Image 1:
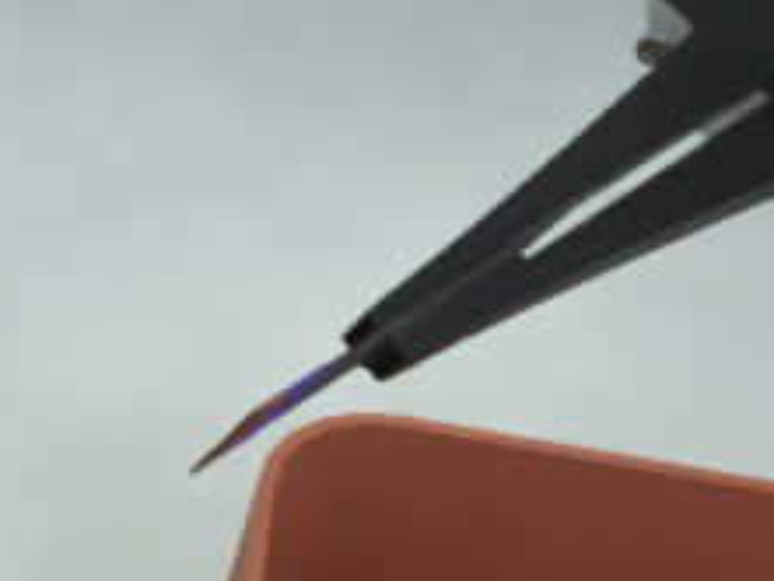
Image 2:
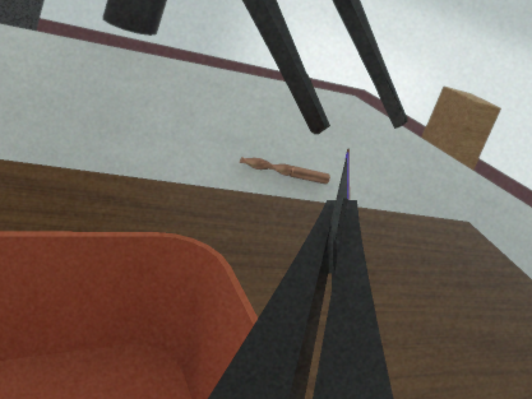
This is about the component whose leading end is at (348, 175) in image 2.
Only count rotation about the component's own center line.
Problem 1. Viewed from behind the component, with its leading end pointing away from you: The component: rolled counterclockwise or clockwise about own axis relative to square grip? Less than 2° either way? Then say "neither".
neither
